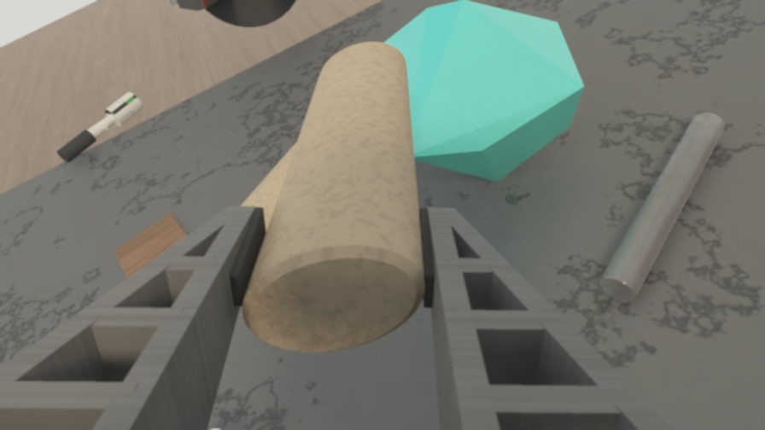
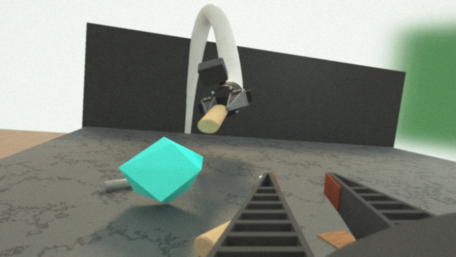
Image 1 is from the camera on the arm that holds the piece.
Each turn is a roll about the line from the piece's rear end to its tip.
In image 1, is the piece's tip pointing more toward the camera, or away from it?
Away
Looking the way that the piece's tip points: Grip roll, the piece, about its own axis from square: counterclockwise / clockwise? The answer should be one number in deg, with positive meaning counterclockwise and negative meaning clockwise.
20
